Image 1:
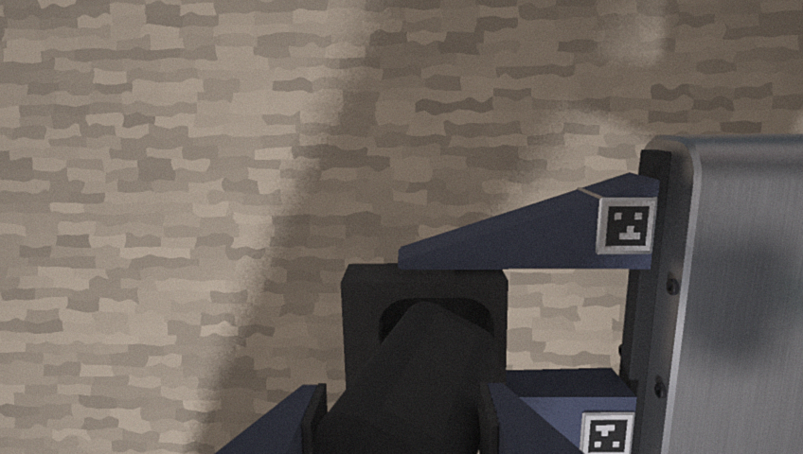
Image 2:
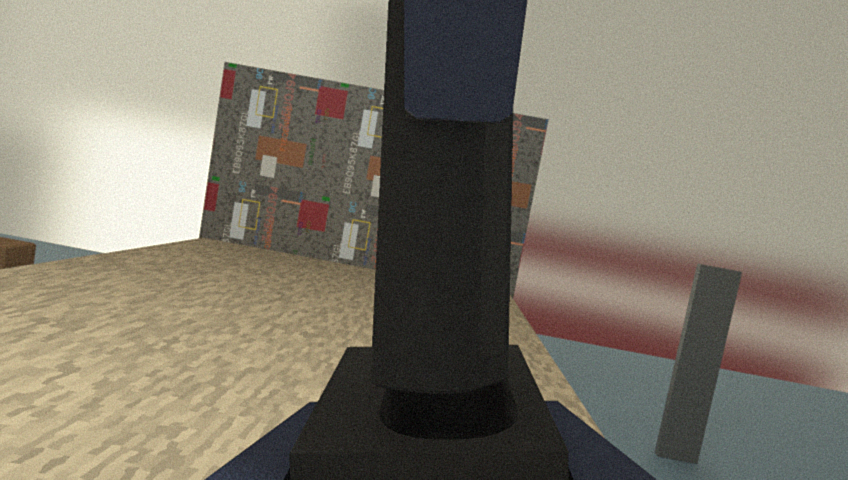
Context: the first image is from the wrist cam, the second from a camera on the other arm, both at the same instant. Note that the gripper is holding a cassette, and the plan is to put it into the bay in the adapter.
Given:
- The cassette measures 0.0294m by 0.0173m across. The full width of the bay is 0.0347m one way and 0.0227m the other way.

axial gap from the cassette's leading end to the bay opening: 4 mm

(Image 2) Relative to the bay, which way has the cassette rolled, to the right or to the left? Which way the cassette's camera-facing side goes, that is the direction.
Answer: left

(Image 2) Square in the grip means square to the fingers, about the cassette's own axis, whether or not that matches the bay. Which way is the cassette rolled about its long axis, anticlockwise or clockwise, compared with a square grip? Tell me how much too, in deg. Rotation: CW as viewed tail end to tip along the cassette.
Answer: 25° clockwise
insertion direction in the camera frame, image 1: [0.03, -0.22, 0.97]
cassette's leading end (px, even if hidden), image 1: (448, 340)
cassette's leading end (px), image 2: (443, 380)
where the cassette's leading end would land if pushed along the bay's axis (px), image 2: (443, 400)
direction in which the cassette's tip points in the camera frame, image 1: [0.26, -0.17, 0.95]
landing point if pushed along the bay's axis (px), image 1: (447, 335)

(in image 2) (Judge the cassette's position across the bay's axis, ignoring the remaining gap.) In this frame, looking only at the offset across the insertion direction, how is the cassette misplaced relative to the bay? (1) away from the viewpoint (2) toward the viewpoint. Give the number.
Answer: 2
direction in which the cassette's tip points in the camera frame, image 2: [-0.04, 0.99, -0.11]
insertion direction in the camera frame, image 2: [0.02, 0.99, 0.12]
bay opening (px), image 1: (436, 333)

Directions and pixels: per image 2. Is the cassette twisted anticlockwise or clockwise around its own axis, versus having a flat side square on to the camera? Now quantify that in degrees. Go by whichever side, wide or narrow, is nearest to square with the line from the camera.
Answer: 24° clockwise
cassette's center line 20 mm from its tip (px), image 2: (447, 264)
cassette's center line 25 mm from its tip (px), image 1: (430, 378)

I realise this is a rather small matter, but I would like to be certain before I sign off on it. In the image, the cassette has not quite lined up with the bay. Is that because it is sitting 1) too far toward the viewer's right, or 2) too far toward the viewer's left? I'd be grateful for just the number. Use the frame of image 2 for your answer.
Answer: 2

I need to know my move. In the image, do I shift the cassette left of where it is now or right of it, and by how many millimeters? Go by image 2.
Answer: Right of it, 1 mm
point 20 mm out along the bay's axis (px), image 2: (445, 282)

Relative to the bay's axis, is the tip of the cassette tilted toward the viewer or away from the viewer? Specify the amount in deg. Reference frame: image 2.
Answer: 13° toward

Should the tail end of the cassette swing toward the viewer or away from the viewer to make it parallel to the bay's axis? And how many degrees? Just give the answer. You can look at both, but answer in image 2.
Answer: 13° toward
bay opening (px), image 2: (447, 393)
